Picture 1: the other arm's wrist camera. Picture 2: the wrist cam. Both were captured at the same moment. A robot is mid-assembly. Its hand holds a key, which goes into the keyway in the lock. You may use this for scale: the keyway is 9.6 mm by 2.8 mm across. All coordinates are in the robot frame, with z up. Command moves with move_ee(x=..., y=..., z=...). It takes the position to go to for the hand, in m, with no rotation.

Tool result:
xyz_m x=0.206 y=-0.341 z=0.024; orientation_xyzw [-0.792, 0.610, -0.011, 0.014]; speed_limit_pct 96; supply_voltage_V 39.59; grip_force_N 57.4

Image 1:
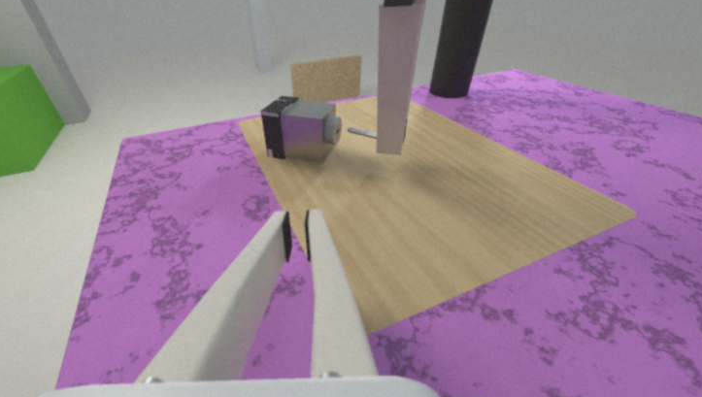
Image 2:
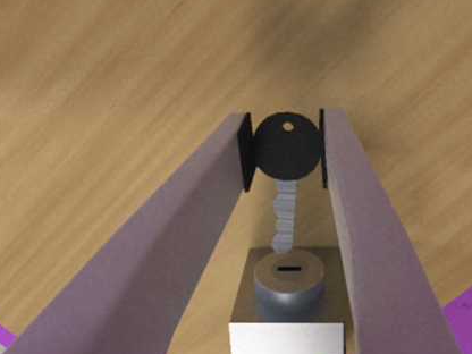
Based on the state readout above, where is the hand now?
x=0.206 y=-0.341 z=0.024
